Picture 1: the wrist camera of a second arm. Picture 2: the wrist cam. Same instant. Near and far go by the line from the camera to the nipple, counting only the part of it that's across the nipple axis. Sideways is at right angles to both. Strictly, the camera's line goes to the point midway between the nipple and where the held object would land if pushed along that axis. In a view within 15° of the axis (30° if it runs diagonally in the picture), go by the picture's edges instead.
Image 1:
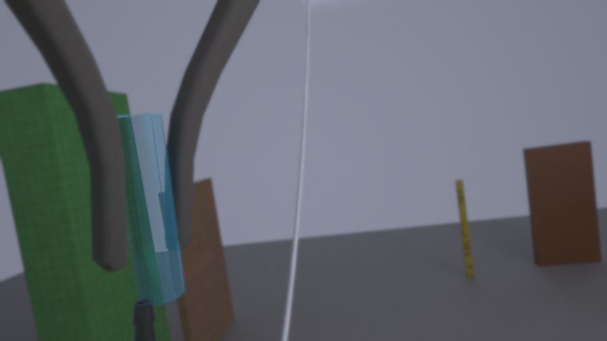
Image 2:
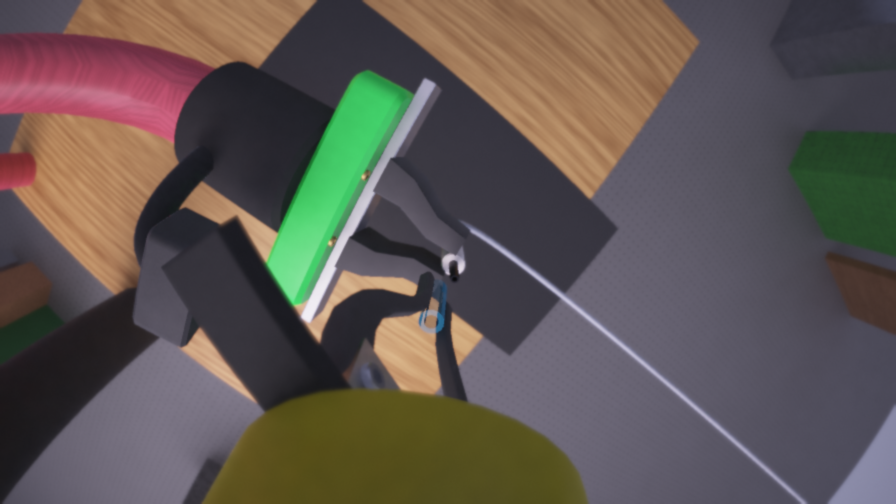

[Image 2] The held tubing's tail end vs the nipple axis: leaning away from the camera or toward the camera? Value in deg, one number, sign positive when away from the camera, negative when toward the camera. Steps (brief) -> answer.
Leading end at [436, 289]
30 mm back along its center line: [432, 316]
If it were straight, that would be at [436, 323]
The difference has a component of 7.1 px toward the camera
At about 2.59 px/mm, that's 7.1 / 2.59 = 2.7 mm
Its tail end leans asin(2.7 / 30) = 5° that way, so its leading end points away from the camera
So: -5

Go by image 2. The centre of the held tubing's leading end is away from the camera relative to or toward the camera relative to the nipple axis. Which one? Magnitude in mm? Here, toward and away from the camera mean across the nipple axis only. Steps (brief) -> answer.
Image 2: leading end at [436, 289], nipple at [454, 279]
Image 1: leading end at [162, 294], nipple at [143, 302]
Let g be the gap along the axis, d the offset away from image 2's camera, and s the offset to the right in image 2
s ≈ -7.5 mm
In image 2 it looks 3.4 mm out along the axis: 0.37 g + 0.93 d + 0.05 s = 3.4
In image 1 it looks 0.8 mm out along the axis: 0.92 g + 0.05 d + 0.39 s = 0.8
Solving: g = 3.9 mm, d = 2.5 mm
So: away, 2.5 mm
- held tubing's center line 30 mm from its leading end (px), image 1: [140, 143]
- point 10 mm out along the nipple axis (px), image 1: [140, 255]
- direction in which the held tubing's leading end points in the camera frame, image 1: [0.06, 0.98, 0.20]
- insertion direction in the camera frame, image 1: [0.00, 0.99, 0.11]
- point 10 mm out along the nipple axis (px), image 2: [455, 288]
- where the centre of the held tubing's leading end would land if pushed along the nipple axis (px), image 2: [436, 285]
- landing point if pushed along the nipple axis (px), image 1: [162, 314]
